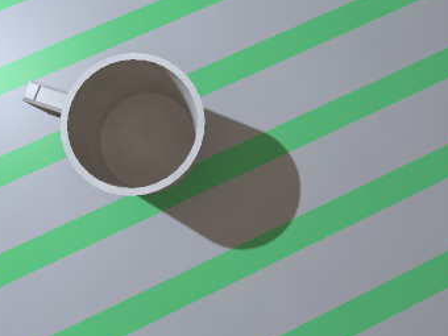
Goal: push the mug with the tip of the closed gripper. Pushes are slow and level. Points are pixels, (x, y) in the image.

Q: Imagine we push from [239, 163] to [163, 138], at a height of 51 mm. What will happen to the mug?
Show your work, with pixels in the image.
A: In the image, it goes mostly left.
The center of mass is at [133, 130]. Projected to the push's height, it's at [128, 126].
The push's line passes through the center of mass.
Pushing left, through the center of mass, slides it with almost no turn.
Answer: It slides along with almost no turn.
